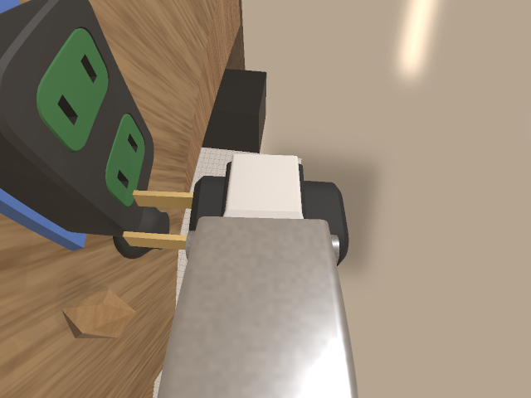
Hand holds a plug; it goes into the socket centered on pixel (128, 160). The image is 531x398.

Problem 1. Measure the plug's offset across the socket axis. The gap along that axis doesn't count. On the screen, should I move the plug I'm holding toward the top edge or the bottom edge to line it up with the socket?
top
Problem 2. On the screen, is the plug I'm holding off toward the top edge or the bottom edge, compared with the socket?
bottom
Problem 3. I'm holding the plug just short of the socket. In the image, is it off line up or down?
down
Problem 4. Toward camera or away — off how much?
6.1 mm toward the camera.
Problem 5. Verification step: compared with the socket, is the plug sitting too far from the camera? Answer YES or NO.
NO
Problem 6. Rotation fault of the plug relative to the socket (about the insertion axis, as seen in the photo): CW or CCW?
CW
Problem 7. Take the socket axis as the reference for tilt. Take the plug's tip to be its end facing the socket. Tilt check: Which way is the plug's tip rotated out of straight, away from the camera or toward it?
The tip is rotated 5.2° toward the camera.
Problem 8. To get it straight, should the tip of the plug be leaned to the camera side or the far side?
Lean it 5.2° to the far side.
